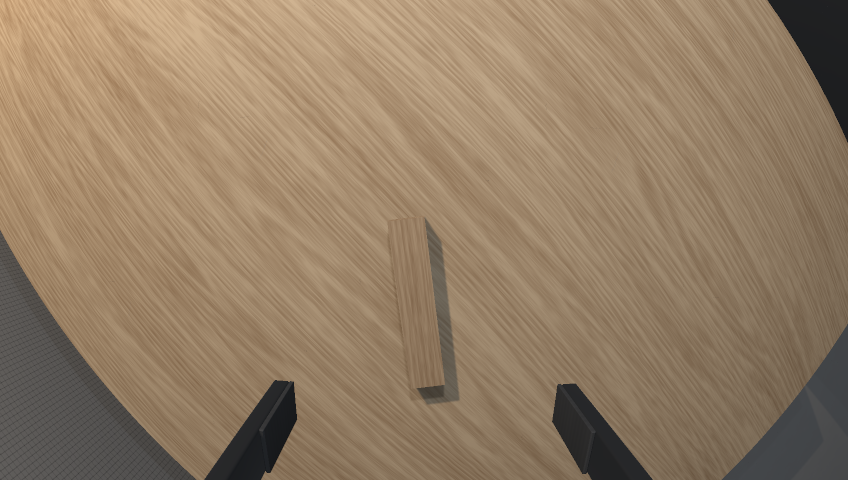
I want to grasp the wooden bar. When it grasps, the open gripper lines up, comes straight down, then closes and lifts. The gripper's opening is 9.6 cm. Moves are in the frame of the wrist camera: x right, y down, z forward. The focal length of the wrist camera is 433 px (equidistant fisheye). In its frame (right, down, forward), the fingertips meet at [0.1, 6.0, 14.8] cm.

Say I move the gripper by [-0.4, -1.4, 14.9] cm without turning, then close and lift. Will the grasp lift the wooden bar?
No

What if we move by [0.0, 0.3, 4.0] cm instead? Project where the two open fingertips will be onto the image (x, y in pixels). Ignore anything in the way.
[320, 375] and [529, 377]

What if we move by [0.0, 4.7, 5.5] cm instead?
[332, 445] and [517, 447]

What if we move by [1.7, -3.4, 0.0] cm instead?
[336, 310] and [601, 311]

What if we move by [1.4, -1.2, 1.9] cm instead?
[340, 358] and [575, 357]
